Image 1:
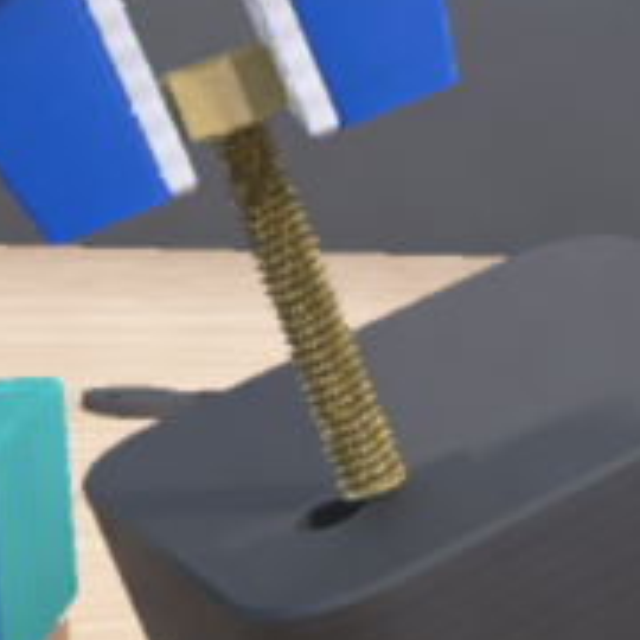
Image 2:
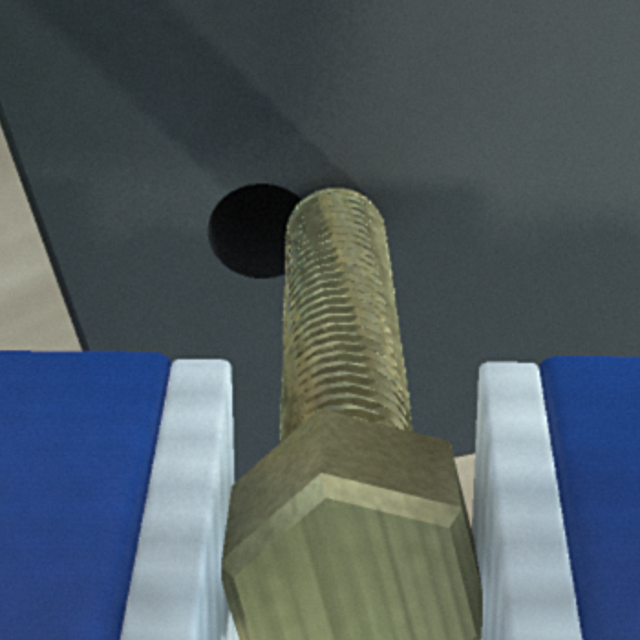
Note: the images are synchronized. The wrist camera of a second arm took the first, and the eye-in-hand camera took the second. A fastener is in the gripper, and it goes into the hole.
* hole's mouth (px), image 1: (330, 513)
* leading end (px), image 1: (375, 488)
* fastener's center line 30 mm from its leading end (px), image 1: (223, 93)
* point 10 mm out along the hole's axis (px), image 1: (281, 388)
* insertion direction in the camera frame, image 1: [0.31, 0.90, 0.30]
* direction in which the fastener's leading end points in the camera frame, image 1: [0.34, 0.93, 0.16]
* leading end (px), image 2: (335, 232)
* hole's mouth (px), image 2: (262, 231)
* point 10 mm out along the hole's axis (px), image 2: (256, 341)
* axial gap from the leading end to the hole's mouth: 0 mm
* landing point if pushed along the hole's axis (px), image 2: (335, 228)
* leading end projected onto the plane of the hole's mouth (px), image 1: (377, 493)
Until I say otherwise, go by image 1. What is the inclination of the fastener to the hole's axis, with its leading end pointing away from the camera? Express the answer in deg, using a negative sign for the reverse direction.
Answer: -8
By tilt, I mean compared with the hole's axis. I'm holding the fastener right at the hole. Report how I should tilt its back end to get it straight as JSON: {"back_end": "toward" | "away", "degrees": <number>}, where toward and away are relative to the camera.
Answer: {"back_end": "toward", "degrees": 8}
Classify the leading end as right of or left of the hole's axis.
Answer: right
